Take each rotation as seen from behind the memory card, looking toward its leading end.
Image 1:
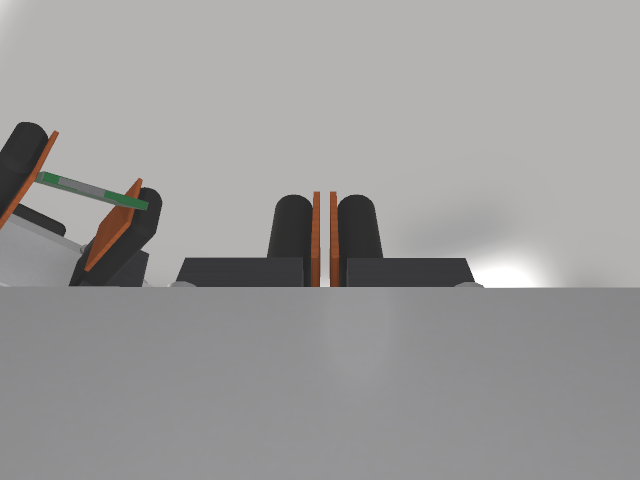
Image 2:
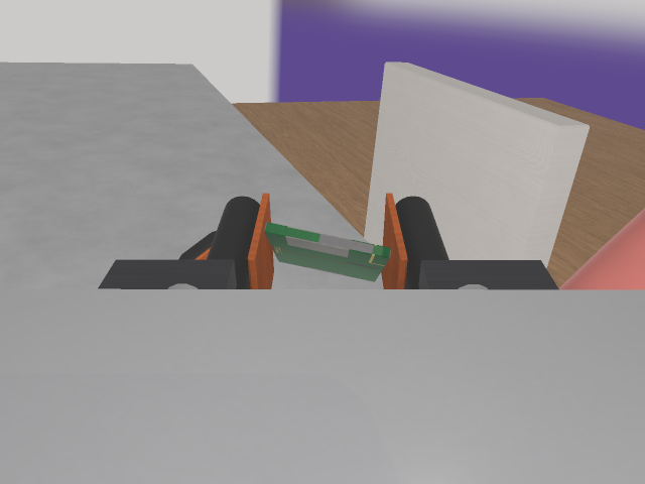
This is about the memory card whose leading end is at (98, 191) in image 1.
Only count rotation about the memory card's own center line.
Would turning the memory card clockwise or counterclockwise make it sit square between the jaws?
counterclockwise

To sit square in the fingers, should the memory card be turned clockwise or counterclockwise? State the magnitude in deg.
12 deg counterclockwise

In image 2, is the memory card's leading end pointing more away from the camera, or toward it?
away
